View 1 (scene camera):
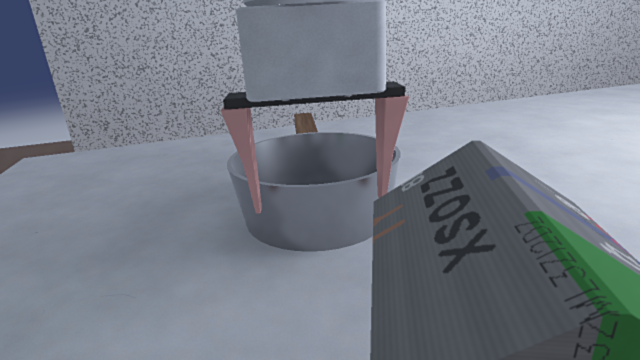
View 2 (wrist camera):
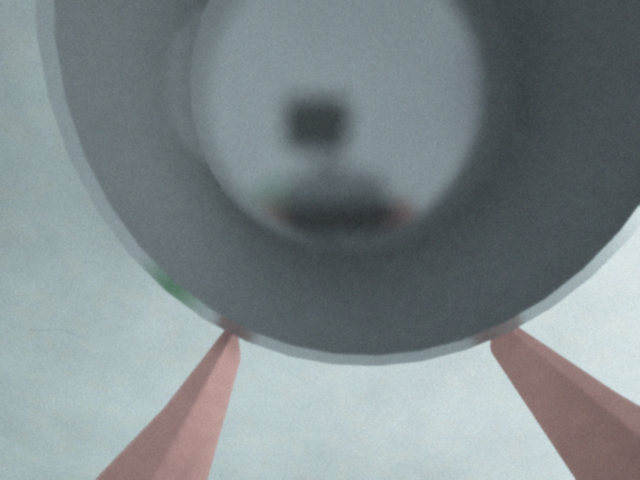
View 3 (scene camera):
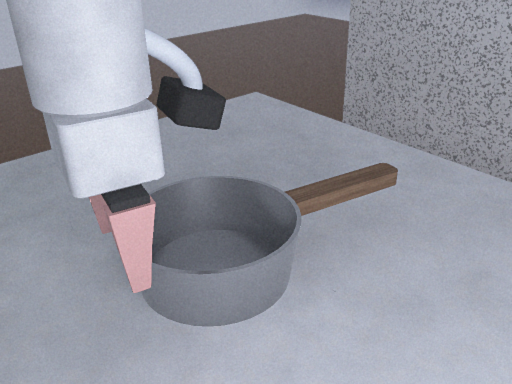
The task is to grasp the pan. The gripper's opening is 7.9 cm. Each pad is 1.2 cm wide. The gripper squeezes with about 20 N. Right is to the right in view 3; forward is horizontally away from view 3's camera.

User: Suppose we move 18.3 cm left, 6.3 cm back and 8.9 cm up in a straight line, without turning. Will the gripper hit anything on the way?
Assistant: Yes
